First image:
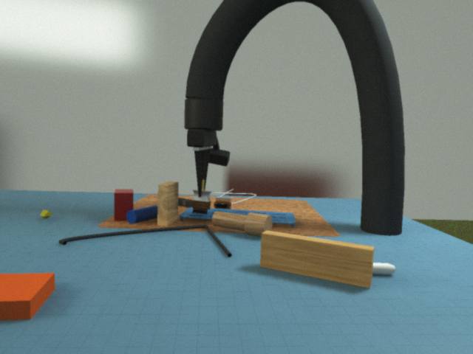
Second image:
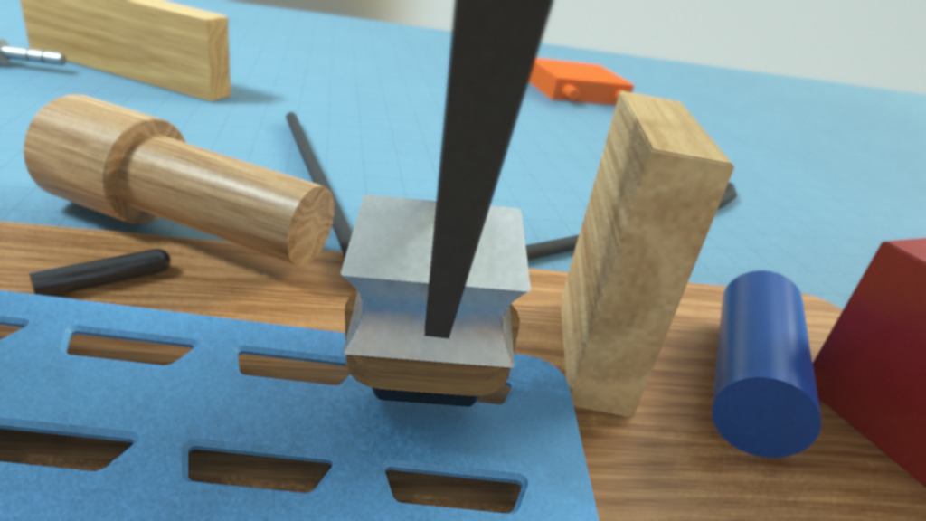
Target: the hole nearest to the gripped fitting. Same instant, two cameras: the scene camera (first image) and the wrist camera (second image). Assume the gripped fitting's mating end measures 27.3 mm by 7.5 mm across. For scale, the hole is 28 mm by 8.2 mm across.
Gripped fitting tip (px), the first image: (200, 213)
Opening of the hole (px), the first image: (195, 215)
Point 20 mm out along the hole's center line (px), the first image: (195, 204)
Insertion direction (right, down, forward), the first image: [-0.04, 0.99, 0.11]
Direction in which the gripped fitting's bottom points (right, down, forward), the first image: [-0.10, 0.99, 0.00]
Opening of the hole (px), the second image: (456, 384)
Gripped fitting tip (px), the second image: (425, 391)
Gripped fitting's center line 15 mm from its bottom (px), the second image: (430, 343)
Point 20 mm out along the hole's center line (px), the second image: (469, 317)
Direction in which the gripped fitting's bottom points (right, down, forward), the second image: [-0.10, 0.80, 0.59]
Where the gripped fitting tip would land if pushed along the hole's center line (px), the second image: (424, 402)
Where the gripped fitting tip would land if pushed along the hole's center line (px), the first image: (200, 215)

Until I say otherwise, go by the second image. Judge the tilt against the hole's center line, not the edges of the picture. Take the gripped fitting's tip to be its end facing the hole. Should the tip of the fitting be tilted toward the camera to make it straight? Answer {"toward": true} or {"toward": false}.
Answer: {"toward": true}

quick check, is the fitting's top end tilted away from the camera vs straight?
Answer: no

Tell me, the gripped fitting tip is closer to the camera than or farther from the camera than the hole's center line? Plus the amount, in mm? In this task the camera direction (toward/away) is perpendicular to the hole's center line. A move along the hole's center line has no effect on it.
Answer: Closer, 7.9 mm

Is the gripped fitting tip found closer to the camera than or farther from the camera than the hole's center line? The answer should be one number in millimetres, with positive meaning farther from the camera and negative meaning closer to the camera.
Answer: -7.9

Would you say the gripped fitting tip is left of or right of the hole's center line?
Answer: Left

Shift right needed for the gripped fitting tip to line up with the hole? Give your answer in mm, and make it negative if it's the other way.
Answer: 6.7

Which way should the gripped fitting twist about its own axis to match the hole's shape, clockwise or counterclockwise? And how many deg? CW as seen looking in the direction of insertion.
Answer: 0 deg

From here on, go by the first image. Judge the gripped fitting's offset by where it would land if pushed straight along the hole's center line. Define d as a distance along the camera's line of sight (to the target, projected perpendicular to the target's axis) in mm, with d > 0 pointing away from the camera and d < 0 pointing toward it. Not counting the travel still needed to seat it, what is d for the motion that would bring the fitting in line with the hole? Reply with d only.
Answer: -5.7

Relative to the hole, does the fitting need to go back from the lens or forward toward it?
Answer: Forward toward the lens, 5.7 mm.
